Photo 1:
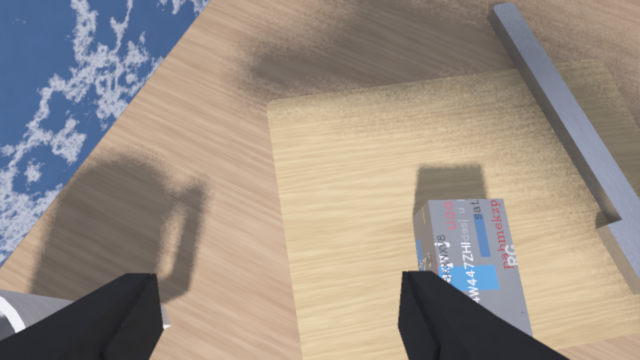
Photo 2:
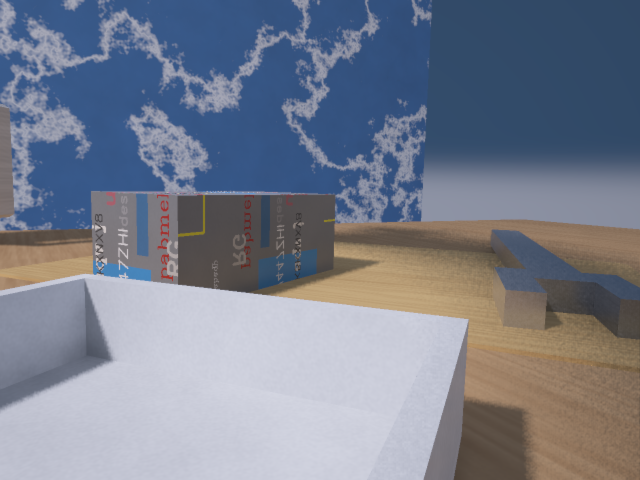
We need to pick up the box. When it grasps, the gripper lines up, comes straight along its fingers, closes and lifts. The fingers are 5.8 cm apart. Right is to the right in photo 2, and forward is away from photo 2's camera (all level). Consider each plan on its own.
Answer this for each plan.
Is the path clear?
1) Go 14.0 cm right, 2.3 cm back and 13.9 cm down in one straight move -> No
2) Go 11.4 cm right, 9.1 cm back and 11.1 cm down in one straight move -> Yes
